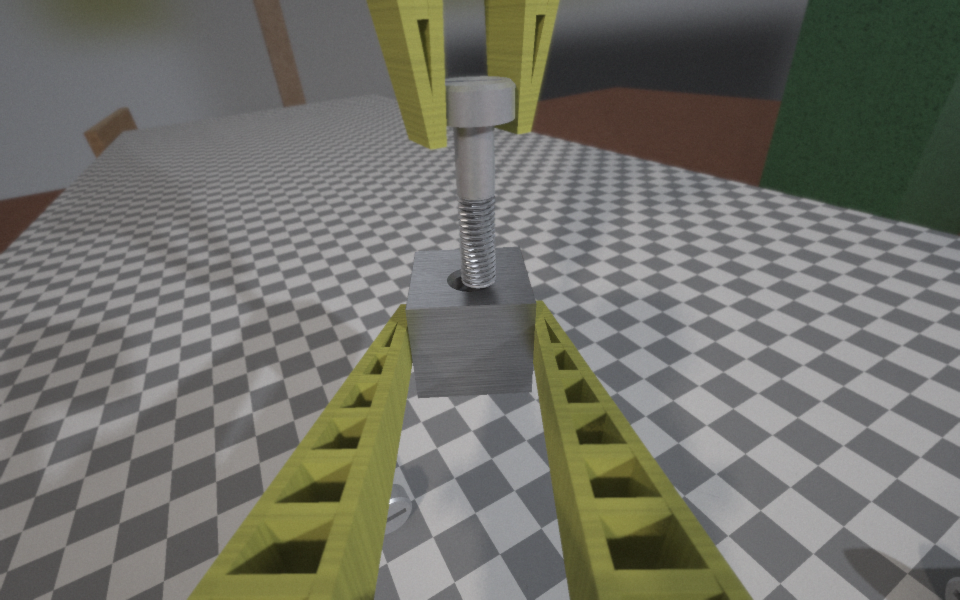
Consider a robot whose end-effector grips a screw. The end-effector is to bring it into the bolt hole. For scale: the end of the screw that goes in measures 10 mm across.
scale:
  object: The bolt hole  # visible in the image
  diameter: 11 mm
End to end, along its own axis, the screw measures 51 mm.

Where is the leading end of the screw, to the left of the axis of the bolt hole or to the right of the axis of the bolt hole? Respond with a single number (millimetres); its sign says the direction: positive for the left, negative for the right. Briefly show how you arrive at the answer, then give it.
Tip at [478, 280], bolt hole at [470, 279]
Gap along the axis ≈ 2.0 mm
Pushed straight in, it lands at [478, 286]
Its miss has a component of 7.9 px to the right
Scale that way ≈ 3.44 px/mm
Offset = 7.9 / 3.44 = 2.3 mm
Answer: -2.3
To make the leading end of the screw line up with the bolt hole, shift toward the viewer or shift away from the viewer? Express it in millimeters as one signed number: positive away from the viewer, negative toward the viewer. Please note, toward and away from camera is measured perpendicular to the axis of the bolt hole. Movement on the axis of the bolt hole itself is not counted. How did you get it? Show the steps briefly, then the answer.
Tip at [478, 280], bolt hole at [470, 279]
Gap along the axis ≈ 2.0 mm
Pushed straight in, it lands at [478, 286]
Its miss has a component of 7.2 px toward the viewer
Scale that way ≈ 1.75 px/mm
Offset = 7.2 / 1.75 = 4.1 mm
Answer: 4.1
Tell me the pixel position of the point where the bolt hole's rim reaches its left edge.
[452, 279]
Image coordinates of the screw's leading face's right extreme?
[495, 279]
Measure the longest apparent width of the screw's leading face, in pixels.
34 px
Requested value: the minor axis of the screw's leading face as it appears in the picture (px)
17 px
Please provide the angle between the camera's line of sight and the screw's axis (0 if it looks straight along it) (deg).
60°
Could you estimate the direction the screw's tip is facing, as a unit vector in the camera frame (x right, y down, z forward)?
[0.03, 0.84, 0.54]
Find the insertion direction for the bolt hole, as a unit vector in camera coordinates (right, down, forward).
[0.03, 0.84, 0.54]
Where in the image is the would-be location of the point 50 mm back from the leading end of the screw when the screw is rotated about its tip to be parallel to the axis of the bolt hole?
[472, 86]
